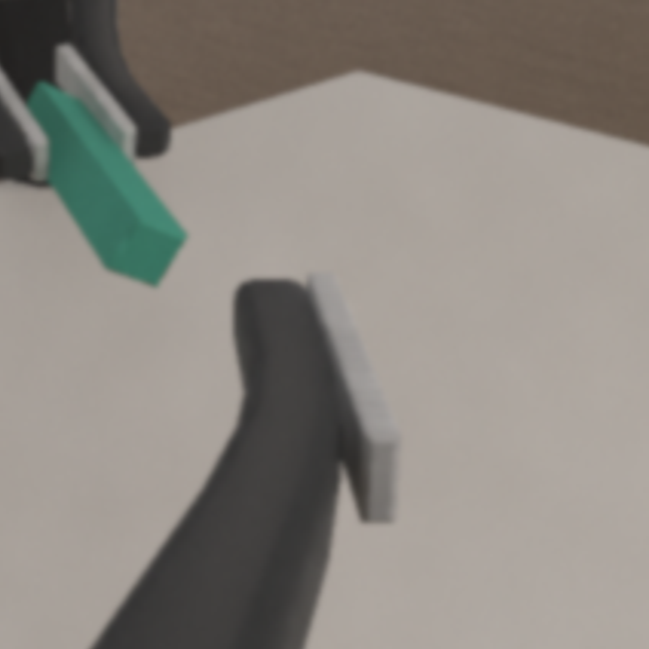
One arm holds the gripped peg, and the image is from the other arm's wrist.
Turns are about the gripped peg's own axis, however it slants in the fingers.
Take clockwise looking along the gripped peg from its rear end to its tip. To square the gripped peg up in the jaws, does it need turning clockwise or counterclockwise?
Clockwise
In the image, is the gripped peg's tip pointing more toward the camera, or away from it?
Toward
